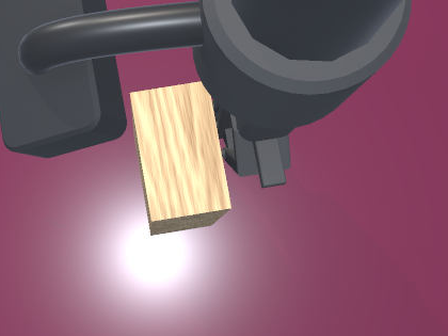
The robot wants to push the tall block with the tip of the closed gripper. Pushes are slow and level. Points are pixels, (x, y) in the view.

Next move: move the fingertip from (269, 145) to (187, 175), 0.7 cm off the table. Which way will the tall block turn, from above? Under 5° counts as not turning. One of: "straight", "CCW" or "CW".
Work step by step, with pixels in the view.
In the view, it goes mostly left.
The center of mass is at (175, 167). Projected to the push's height, it's at (172, 179).
The push's line passes through the center of mass.
Pushing left, through the center of mass, slides it with almost no turn.
Answer: straight
